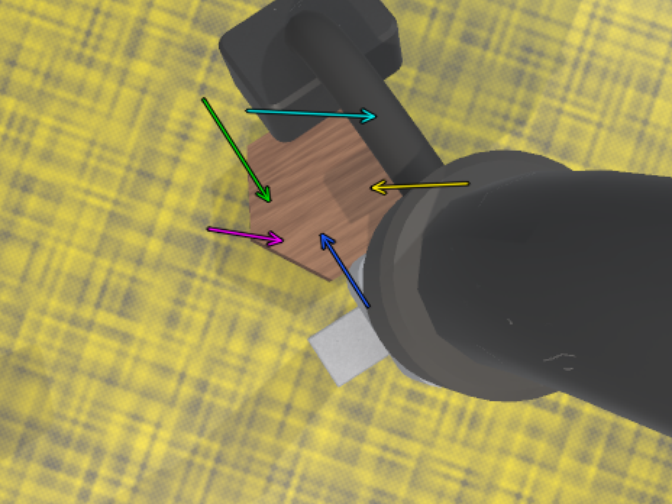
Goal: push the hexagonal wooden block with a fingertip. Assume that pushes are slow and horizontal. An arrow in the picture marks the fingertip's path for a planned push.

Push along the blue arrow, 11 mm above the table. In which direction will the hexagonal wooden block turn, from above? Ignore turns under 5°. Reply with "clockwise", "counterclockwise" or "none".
clockwise
